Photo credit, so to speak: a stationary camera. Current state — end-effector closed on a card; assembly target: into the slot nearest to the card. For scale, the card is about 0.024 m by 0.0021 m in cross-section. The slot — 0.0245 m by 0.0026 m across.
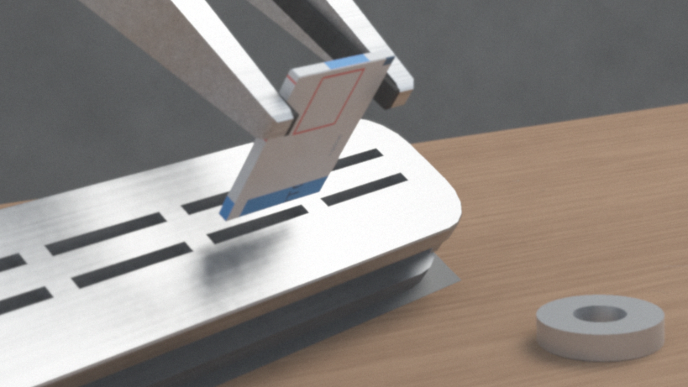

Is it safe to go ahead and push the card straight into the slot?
Yes. It's lined up and straight, so slide it straight in.
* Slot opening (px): (259,223)
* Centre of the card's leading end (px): (270,203)
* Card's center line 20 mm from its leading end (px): (315,117)
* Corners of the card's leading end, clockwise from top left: (217,214), (312,185), (319,193), (225,222)
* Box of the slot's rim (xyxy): [205, 203, 310, 244]
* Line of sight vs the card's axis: 54°
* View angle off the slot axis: 53°
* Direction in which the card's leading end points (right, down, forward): [-0.37, 0.71, 0.60]
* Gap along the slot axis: 5.0 mm
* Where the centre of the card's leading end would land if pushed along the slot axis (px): (259,223)
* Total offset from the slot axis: 0.0 mm
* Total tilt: 0°
